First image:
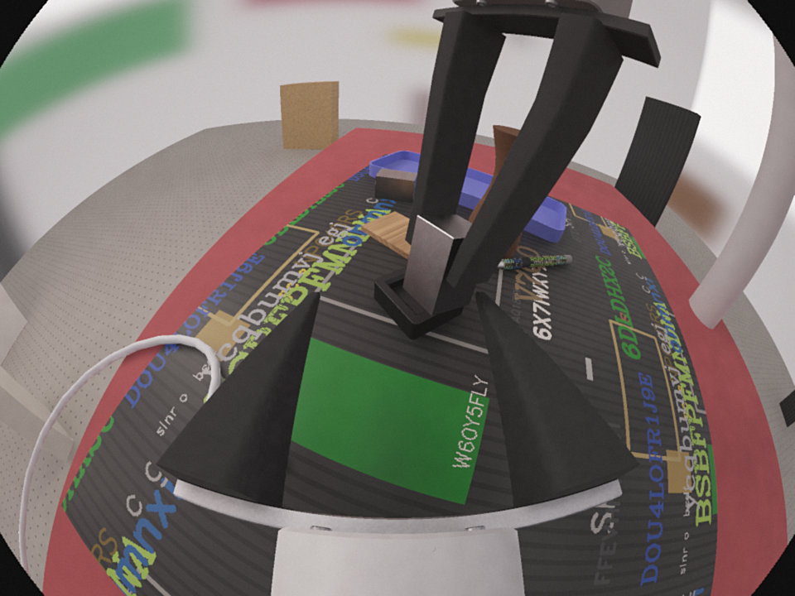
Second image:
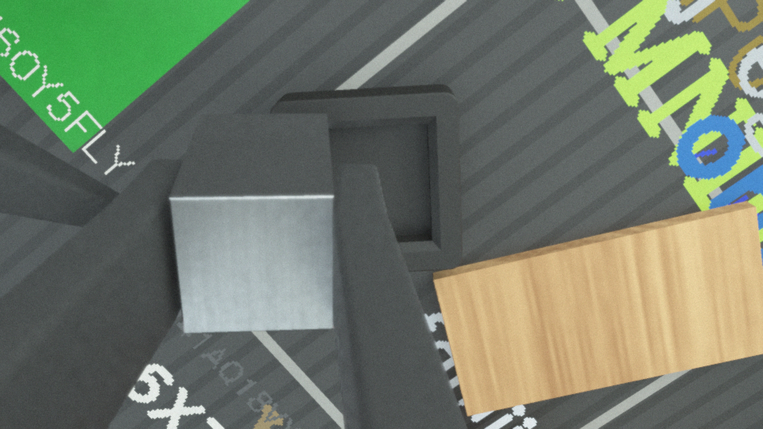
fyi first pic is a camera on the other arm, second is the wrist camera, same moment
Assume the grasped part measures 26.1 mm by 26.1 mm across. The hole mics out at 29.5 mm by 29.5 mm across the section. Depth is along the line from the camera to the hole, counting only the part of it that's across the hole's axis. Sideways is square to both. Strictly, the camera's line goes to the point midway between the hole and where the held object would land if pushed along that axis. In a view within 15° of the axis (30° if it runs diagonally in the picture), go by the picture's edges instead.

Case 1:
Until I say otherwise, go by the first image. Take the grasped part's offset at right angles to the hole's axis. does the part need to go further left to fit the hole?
yes

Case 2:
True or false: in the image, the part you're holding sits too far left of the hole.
False

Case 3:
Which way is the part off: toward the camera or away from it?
Toward the camera, 21.3 mm.

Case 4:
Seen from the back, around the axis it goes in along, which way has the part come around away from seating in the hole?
Clockwise

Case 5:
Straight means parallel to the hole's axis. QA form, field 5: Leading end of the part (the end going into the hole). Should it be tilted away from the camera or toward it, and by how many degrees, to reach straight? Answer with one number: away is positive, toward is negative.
11°

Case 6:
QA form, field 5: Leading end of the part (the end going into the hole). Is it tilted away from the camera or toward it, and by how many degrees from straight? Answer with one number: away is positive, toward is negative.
-11°

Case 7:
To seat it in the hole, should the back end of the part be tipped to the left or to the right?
left

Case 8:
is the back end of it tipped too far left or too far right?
right
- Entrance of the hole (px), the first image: (421, 287)
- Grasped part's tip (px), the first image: (435, 296)
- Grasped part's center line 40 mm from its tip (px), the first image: (454, 226)
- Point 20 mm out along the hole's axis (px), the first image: (425, 262)
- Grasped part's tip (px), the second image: (266, 170)
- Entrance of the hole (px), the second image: (369, 188)
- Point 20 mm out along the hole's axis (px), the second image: (366, 213)
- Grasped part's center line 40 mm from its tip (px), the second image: (256, 264)
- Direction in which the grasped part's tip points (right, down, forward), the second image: [-0.09, -0.45, 0.89]
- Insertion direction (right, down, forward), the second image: [0.01, -0.30, 0.95]
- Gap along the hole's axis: 15.6 mm
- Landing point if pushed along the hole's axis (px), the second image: (277, 154)
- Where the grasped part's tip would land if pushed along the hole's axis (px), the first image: (431, 315)
